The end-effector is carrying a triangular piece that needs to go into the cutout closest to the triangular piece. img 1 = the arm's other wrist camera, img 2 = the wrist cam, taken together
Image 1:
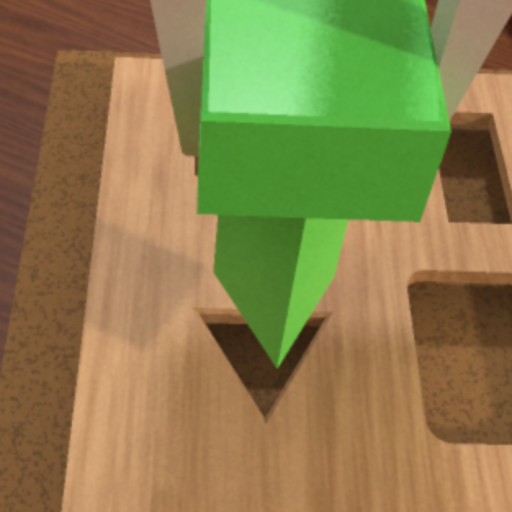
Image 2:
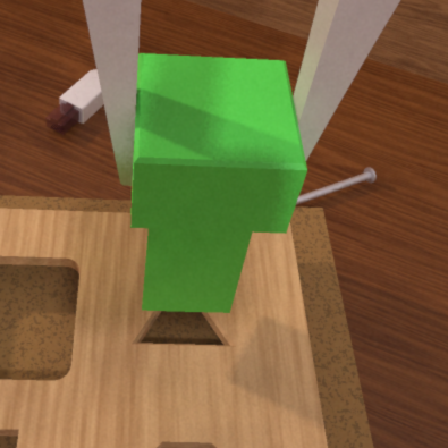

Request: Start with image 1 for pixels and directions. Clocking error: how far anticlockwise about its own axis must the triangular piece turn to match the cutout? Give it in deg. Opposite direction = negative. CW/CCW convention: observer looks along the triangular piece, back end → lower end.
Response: 0
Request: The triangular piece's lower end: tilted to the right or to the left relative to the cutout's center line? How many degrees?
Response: 0°
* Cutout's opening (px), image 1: (263, 345)
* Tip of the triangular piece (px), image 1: (275, 304)
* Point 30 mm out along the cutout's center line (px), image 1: (275, 273)
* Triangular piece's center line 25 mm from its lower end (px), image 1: (286, 237)
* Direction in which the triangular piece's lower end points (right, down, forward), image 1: [-0.07, 0.65, 0.76]
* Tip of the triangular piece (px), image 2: (185, 289)
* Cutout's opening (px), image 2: (183, 318)
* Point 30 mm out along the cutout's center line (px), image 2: (192, 269)
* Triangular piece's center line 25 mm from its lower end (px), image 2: (193, 243)
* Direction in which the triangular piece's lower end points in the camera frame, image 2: [-0.07, 0.65, 0.76]
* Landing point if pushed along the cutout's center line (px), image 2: (180, 318)
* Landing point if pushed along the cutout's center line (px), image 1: (267, 346)
